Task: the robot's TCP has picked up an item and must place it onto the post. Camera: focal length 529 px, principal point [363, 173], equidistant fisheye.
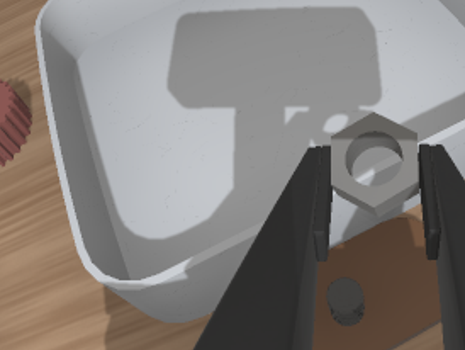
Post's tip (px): [344, 294]
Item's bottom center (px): [378, 172]
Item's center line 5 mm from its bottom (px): [375, 164]
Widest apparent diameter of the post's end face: 36 px
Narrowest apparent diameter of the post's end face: 34 px
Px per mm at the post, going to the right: 3.8
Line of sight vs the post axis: 17°
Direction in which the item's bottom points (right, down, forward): [0.12, 0.30, 0.95]
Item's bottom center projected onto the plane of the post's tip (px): [378, 250]
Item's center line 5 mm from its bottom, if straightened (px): [378, 159]
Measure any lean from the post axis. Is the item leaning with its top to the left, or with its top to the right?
Top to the left
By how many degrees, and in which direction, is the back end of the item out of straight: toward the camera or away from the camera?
11°, toward the camera
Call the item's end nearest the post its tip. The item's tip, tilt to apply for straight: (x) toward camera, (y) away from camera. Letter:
x
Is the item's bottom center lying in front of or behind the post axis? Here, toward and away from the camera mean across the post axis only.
Behind
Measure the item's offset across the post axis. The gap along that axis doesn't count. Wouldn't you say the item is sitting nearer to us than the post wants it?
No
